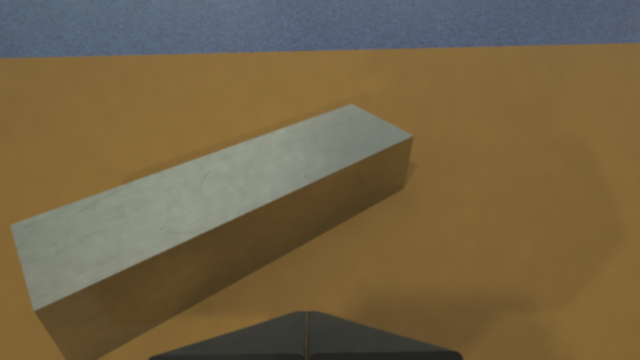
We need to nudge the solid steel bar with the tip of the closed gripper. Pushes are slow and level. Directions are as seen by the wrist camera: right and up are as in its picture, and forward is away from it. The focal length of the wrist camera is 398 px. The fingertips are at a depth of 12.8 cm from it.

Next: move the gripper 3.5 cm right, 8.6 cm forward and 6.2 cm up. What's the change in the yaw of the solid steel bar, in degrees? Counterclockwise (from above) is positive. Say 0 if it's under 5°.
14

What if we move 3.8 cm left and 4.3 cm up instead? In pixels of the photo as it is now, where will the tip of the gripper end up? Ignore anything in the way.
[189, 196]

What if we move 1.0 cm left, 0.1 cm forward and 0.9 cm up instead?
[274, 300]
